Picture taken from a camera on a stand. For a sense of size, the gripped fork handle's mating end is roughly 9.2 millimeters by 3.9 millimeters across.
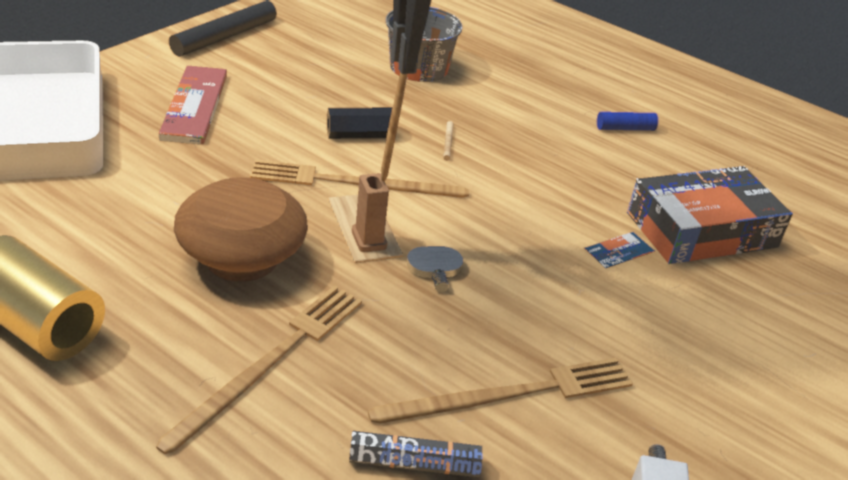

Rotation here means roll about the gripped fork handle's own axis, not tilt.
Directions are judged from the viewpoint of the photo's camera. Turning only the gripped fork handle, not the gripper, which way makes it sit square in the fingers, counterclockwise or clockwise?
Counterclockwise

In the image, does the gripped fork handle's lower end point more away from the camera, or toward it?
Away

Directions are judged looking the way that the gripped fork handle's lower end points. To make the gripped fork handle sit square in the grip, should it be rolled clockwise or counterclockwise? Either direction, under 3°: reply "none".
Counterclockwise
